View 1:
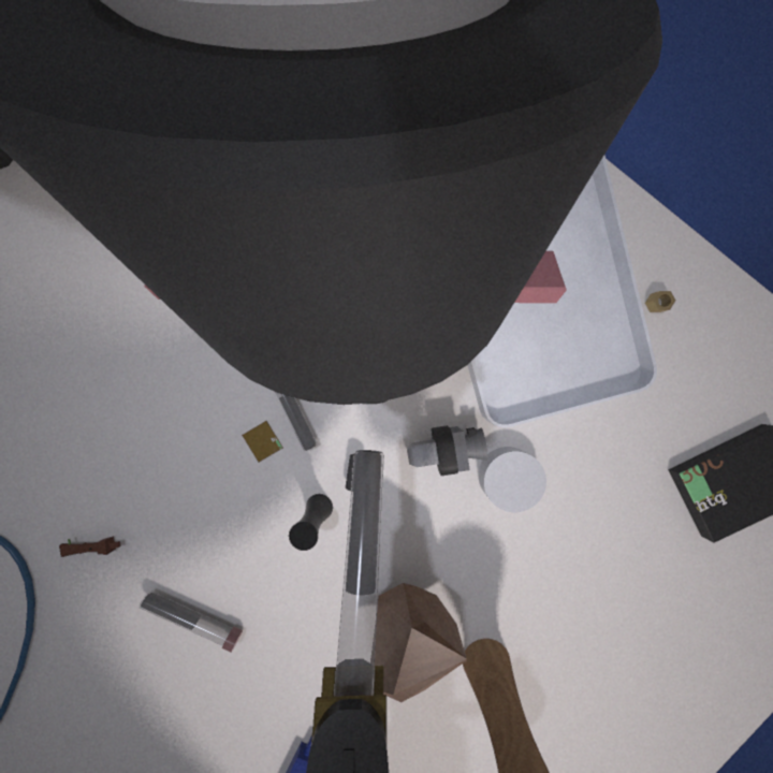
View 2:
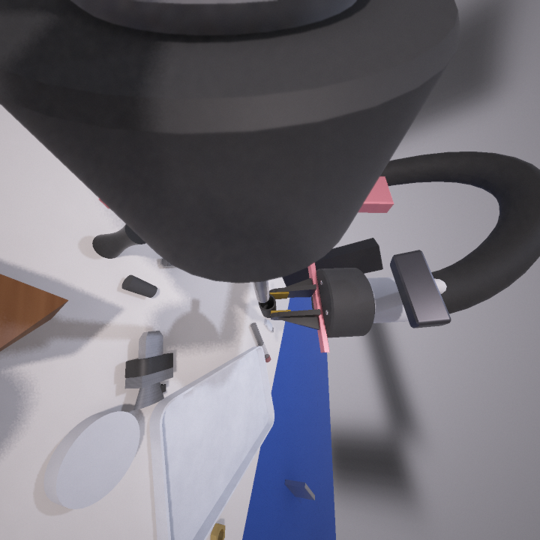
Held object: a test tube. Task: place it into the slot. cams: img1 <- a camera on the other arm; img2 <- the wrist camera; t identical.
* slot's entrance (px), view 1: (368, 398)
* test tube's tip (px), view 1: (369, 452)
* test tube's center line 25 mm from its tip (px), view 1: (365, 514)
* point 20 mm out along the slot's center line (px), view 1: (366, 442)
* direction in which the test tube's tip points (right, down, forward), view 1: [0.04, -0.93, 0.37]
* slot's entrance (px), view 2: (267, 302)
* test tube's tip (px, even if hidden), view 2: (263, 297)
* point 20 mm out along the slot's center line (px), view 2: (266, 296)
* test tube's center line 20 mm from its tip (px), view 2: (261, 290)
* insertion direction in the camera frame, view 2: [0.04, 0.42, 0.91]
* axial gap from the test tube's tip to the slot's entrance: 23.9 mm
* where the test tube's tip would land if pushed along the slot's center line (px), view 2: (264, 303)
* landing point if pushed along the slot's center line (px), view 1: (371, 400)
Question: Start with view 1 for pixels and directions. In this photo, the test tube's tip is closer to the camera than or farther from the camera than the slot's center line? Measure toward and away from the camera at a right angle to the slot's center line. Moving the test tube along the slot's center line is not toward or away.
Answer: farther
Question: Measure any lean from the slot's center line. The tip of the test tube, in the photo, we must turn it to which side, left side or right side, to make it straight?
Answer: left
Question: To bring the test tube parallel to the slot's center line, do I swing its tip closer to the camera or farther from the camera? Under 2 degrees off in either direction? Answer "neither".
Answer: neither
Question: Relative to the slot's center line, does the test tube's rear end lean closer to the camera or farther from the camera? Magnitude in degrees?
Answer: 1.2 degrees closer
